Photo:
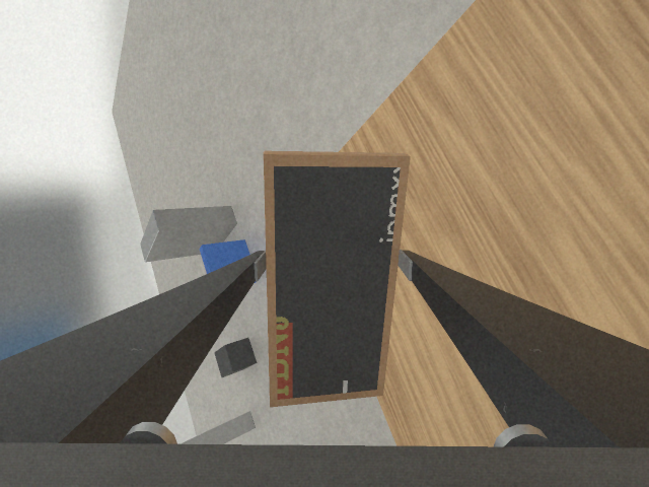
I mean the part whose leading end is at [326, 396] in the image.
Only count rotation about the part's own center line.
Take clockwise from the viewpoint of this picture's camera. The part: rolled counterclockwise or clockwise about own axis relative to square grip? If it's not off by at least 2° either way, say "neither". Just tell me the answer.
counterclockwise
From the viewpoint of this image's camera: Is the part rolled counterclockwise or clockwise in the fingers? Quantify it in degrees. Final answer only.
counterclockwise, 10.8°
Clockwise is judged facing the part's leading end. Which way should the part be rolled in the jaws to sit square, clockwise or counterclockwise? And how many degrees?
counterclockwise, 10.8°
